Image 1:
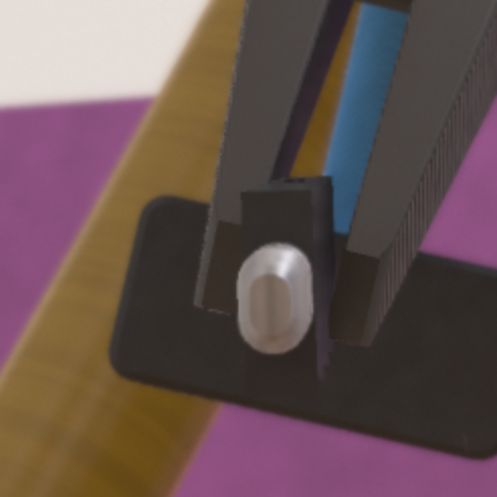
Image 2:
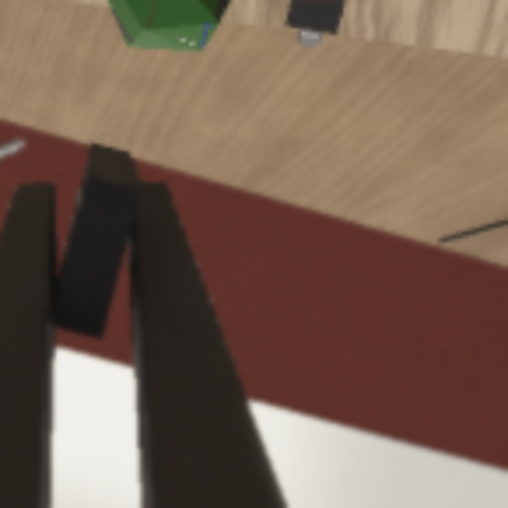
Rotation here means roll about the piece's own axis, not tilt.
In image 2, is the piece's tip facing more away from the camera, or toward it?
away
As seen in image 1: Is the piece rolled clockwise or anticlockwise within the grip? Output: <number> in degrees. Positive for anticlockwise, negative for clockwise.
15.0
